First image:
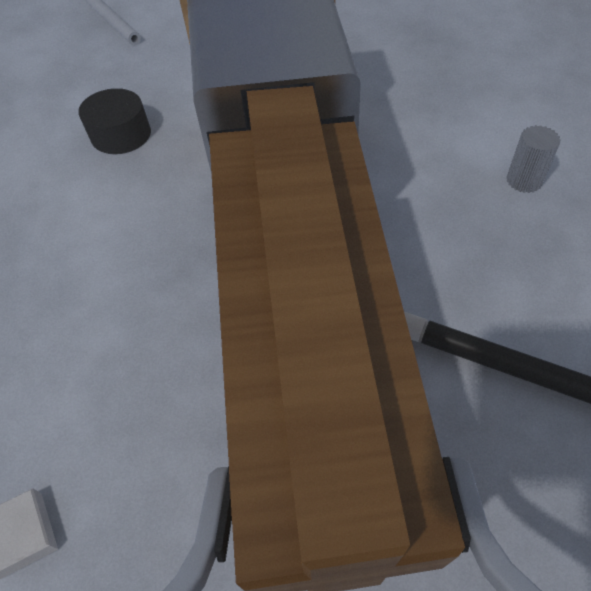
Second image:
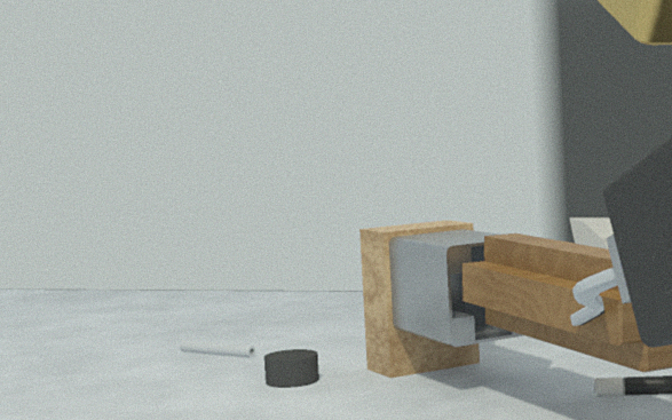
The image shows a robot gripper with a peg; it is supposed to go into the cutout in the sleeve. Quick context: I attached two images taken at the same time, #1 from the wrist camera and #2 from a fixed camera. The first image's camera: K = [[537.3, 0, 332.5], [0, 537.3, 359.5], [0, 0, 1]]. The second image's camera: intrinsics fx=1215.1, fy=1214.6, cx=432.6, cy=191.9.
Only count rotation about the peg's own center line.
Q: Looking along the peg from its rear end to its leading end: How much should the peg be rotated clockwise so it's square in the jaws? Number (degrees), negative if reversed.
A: -2

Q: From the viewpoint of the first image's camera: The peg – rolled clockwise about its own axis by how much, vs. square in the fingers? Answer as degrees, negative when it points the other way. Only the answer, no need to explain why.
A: 2

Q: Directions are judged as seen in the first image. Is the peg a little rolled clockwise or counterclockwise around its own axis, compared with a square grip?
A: Clockwise

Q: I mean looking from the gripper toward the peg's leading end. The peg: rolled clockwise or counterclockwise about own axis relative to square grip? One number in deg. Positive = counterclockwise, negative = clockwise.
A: -2
